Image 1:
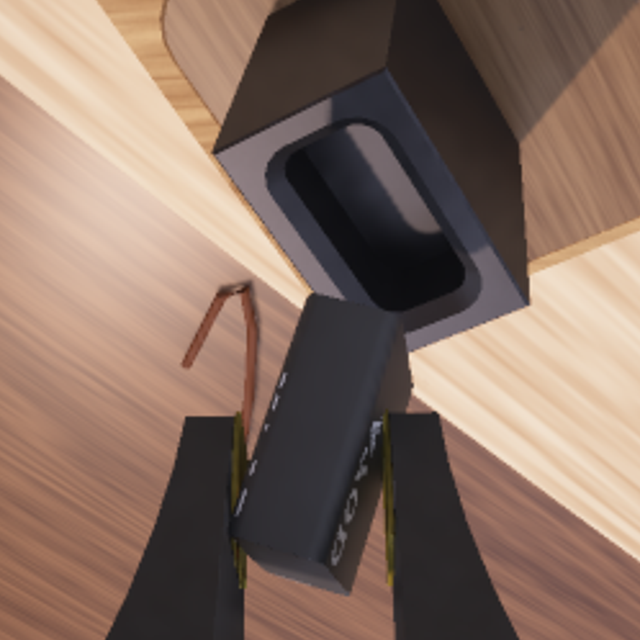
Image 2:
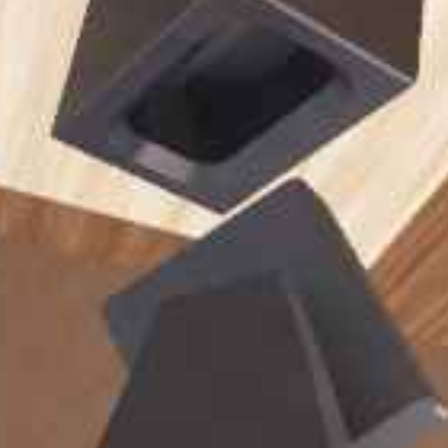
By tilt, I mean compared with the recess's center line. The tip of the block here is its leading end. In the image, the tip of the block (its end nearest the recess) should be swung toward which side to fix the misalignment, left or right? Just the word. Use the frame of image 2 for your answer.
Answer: right
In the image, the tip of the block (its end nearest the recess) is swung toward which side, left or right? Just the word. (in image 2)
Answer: left
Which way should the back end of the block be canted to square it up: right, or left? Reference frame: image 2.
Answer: It should be canted left.
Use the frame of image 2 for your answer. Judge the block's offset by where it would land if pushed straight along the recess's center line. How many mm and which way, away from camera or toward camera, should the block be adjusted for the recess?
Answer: 1.2 mm away from the camera.
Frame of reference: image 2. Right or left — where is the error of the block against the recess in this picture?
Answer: Right
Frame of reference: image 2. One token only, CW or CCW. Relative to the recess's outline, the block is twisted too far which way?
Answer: CW
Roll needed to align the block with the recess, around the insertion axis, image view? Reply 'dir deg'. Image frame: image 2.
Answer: ccw 31
